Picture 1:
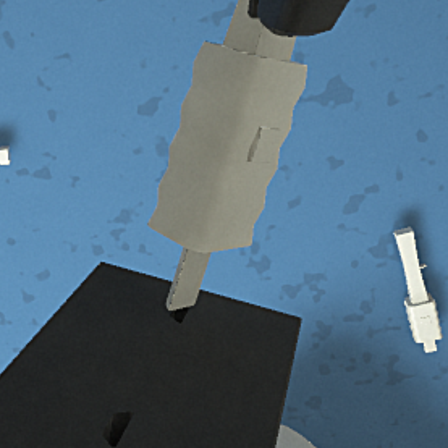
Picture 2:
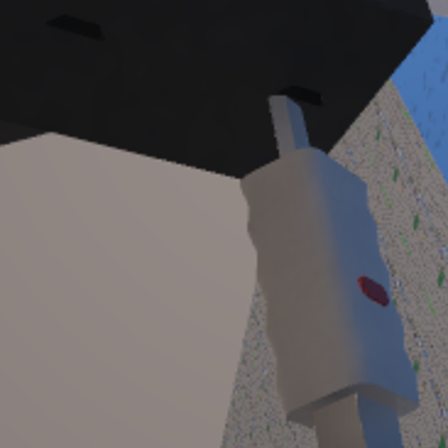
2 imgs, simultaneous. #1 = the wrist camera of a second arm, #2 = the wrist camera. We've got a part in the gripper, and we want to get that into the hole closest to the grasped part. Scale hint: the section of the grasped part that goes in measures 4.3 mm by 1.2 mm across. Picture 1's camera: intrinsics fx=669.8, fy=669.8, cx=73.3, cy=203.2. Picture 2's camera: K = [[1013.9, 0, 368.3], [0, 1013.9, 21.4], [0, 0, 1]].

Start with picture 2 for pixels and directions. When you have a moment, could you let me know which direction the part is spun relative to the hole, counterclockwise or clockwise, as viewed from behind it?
Clockwise
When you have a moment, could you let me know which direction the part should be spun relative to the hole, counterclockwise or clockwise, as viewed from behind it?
Counterclockwise
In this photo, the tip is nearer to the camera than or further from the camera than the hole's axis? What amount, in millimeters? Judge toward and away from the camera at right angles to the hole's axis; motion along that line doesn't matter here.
nearer, 1.1 mm
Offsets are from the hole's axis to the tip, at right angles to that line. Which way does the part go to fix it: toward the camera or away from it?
Away from the camera, 1.1 mm.
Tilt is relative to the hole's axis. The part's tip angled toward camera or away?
toward
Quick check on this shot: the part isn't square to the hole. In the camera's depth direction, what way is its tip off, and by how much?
Toward the camera, 8°
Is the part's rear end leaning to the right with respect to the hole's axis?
yes
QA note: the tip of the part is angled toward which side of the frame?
Left
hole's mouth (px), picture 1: [179, 311]
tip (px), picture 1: [177, 305]
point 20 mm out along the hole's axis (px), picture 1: [212, 131]
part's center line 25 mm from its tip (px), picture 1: [252, 66]
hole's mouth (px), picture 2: [303, 95]
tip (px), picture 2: [287, 103]
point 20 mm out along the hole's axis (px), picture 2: [339, 293]
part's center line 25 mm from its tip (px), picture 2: [350, 394]
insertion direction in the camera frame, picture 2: [-0.18, -0.66, 0.73]
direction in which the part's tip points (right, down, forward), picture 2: [-0.23, -0.75, 0.62]
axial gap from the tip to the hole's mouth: 1.8 mm
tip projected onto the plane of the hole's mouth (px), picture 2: [284, 89]
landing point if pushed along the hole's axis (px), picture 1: [175, 319]
